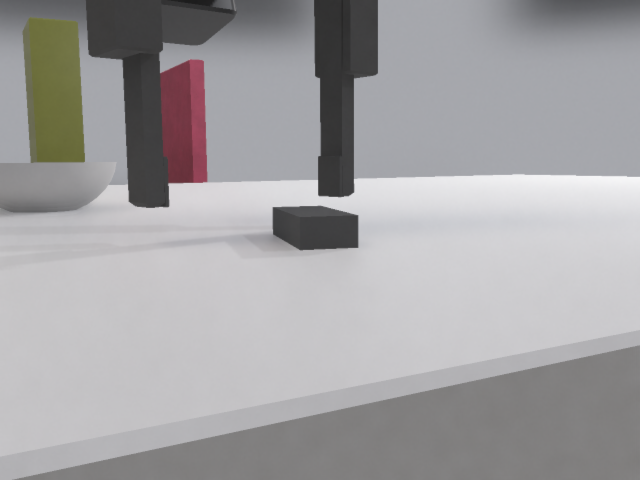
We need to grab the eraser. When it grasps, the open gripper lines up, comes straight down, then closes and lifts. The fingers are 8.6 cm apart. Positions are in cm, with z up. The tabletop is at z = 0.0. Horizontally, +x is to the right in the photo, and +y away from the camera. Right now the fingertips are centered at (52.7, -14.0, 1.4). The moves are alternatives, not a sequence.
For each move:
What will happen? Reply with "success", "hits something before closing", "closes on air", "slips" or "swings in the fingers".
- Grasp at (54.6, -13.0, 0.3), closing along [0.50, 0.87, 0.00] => slips
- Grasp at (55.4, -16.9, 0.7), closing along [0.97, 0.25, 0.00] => success
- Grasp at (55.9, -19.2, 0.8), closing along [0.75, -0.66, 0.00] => slips
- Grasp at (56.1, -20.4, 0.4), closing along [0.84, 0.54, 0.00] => closes on air
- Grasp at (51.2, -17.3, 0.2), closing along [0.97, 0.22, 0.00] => hits something before closing
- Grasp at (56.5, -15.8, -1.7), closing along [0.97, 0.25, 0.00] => hits something before closing
